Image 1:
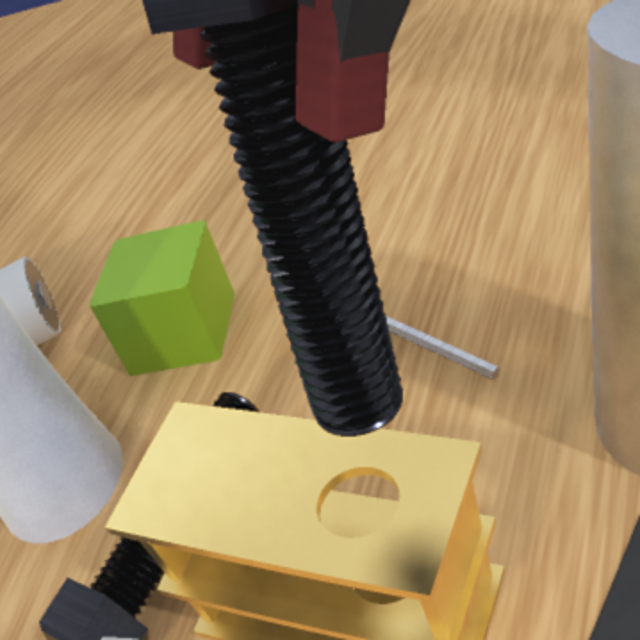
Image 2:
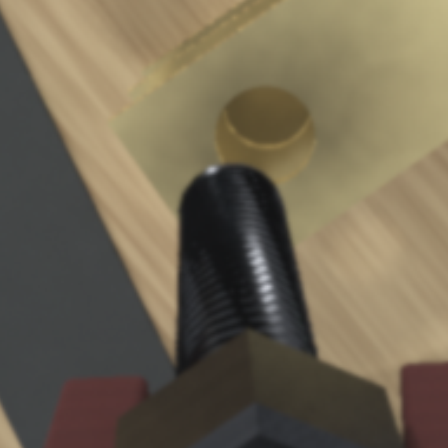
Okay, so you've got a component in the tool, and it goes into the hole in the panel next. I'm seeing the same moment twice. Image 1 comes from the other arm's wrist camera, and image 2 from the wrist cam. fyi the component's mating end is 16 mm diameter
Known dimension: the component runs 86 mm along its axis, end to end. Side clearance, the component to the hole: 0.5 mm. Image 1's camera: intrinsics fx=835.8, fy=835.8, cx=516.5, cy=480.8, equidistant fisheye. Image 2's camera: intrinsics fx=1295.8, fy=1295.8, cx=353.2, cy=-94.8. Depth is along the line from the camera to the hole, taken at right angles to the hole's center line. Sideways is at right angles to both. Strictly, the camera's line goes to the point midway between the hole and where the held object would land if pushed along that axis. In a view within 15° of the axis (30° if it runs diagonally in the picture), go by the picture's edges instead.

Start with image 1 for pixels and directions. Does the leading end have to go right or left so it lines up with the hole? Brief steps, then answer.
Leading end at (358, 406), hole at (357, 501)
Gap along the axis ≈ 27.5 mm
Pushed straight in, it lands at (391, 499)
Its miss has a component of 32.1 px right
Scale that way ≈ 5.1 px/mm
Offset = 32.1 / 5.1 = 6.3 mm
Answer: left
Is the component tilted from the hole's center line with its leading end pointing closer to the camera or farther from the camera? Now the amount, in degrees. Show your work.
If it were straight, the component would be seen about 44° from end-on
It's seen about 50° from end-on
Its rear end leans 50 - 44 = 6° farther from the camera, so its leading end points closer to the camera
Answer: 6° closer
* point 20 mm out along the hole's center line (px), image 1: (331, 437)
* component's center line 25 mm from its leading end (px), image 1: (325, 285)
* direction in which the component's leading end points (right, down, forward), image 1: [0.08, 0.67, 0.74]
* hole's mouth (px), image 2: (265, 135)
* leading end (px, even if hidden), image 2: (231, 212)
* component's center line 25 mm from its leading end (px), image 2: (238, 280)
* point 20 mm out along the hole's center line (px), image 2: (262, 164)
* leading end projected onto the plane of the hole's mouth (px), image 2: (238, 166)
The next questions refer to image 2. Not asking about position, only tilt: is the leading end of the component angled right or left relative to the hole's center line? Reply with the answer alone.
left
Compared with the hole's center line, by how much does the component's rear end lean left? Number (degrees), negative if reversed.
-5
